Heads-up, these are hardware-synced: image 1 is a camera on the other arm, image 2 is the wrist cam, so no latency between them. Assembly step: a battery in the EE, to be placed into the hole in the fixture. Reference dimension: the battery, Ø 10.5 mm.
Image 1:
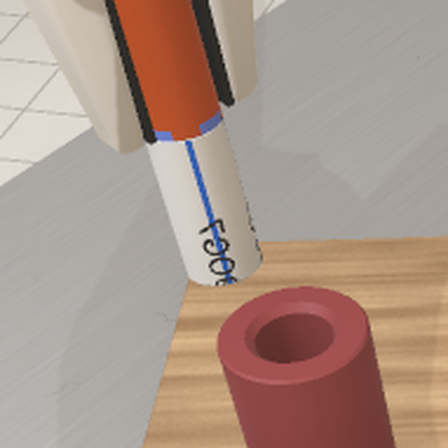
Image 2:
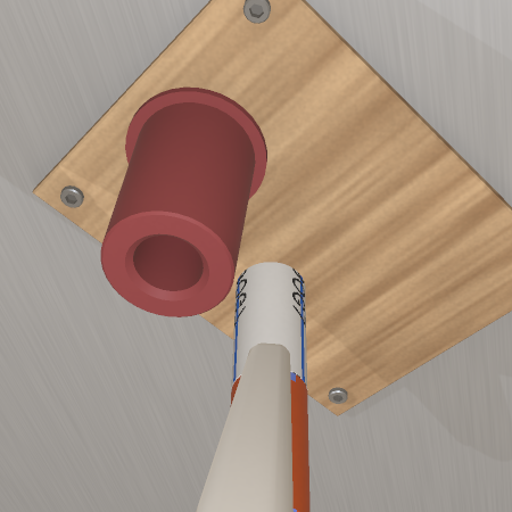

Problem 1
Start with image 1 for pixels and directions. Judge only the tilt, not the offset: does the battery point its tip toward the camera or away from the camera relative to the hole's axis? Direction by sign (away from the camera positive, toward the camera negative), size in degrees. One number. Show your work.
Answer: If it were straight, the battery would be seen about 55° from end-on
It's seen about 61° from end-on
Its tail end leans 61 - 55 = 6° away from the camera, so its tip points toward the camera
Answer: -6

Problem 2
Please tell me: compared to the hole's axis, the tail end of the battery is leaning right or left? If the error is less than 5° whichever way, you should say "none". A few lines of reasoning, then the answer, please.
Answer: Tip at (225, 267)
30 mm back along its center line: (163, 58)
If it were straight, that would be at (167, 68)
The difference has a component of 2.5 px left
At about 8.14 px/mm, that's 2.5 / 8.14 = 0.3 mm
Its tail end leans asin(0.3 / 30) = 1° that way, so its tip points right
Answer: none

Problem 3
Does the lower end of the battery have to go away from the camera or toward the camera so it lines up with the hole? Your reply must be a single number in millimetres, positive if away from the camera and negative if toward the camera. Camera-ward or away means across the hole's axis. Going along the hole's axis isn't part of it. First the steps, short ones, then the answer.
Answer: Image 1: tip at (225, 267), hole at (292, 332)
Image 2: tip at (270, 286), hole at (167, 268)
Let g be the gap along the axis, d the offset away from image 1's camera, and s the offset to the right in image 1
s ≈ -6.4 mm
In image 1 it looks 10.4 mm out along the axis: 0.8 g + 0.6 d + 0.01 s = 10.4
In image 2 it looks 15.7 mm across the axis (right is positive): 0.98 d - 0.18 s = 15.7
Solving: g = 1.9 mm, d = 14.8 mm
Answer: -14.8

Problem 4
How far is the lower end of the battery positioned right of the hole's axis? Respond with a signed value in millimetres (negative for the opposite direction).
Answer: -6.4
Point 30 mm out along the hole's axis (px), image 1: (241, 134)
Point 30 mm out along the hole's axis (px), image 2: (129, 413)
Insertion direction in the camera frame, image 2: [0.09, -0.75, 0.66]
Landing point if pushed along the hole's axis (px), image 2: (271, 278)
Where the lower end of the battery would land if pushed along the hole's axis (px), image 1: (229, 278)
